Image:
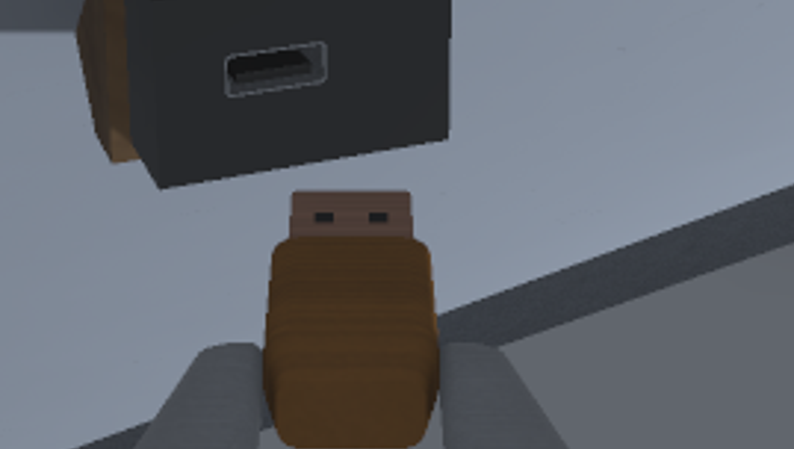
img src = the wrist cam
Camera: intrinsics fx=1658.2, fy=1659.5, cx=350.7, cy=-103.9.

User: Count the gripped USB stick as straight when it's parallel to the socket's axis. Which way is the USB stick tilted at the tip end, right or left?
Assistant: Right
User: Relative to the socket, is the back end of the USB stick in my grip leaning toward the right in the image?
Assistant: No
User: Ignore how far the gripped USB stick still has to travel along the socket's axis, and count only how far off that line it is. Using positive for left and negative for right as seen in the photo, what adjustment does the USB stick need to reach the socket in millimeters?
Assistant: -4.6 mm
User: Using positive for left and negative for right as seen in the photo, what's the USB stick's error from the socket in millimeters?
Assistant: +4.6 mm
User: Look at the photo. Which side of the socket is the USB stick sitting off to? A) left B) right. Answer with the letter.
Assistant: A
